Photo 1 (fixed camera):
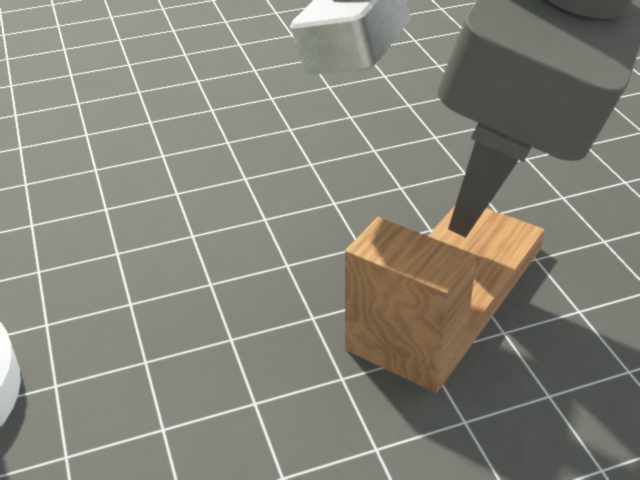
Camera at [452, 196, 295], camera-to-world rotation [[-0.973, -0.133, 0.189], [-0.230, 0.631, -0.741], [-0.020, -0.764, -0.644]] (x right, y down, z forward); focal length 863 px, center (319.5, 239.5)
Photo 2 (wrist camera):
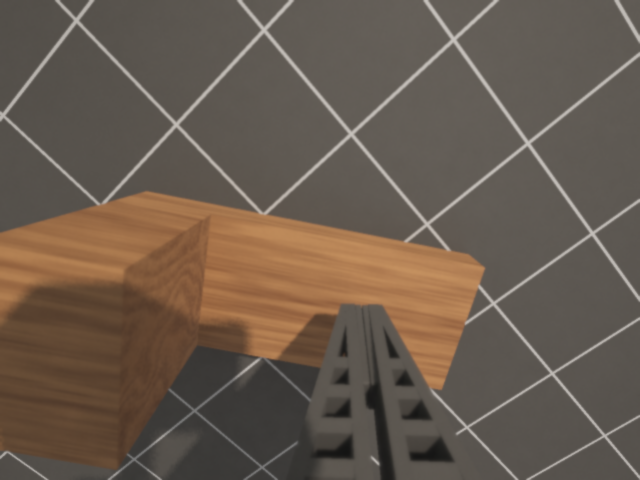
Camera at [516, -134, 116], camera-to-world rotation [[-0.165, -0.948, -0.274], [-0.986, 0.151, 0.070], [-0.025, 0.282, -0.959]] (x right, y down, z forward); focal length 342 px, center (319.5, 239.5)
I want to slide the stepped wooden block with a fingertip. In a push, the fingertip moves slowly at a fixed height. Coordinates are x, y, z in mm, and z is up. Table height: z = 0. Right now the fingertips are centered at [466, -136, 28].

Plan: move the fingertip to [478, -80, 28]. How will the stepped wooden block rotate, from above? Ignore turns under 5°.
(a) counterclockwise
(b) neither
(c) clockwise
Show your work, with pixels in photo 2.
The push goes from [360, 316] to [163, 306].
In photo 2, it goes mostly left.
The center of mass is at [229, 299]. Projected to the push's height, it's at [222, 310].
The push's line passes through the center of mass.
Pushing left, through the center of mass, slides it with almost no turn.
Answer: b

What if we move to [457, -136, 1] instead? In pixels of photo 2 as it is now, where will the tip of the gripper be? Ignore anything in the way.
[357, 302]

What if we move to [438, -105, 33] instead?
[272, 422]
